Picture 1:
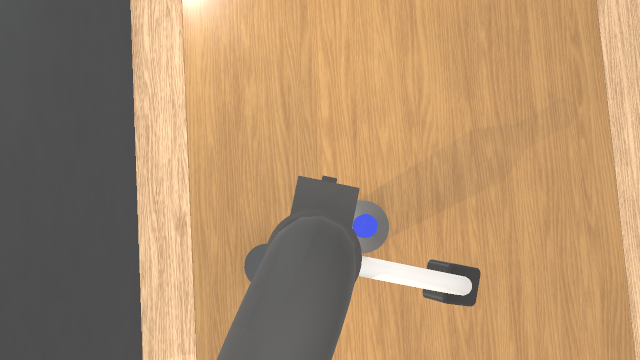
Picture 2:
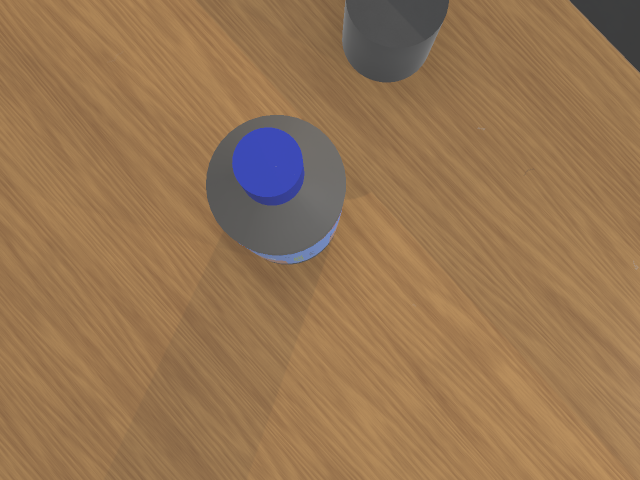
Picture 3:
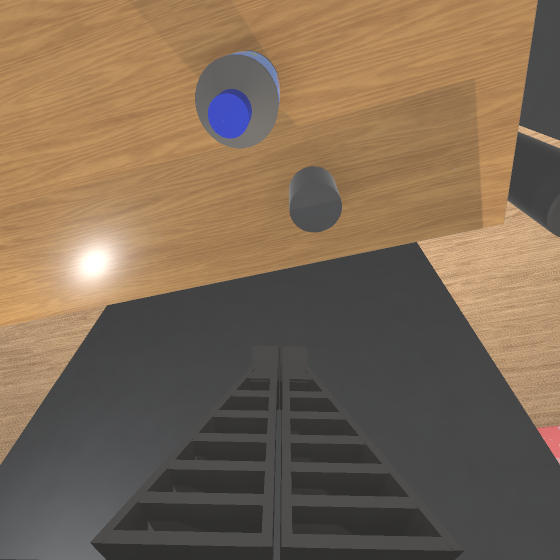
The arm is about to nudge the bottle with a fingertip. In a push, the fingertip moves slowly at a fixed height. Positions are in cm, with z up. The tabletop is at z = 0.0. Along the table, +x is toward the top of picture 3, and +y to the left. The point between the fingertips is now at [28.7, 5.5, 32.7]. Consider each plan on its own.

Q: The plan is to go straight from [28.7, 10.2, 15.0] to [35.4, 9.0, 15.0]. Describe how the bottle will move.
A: It starts to tip over.

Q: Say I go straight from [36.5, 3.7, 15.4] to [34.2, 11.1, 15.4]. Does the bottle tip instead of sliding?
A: Yes.
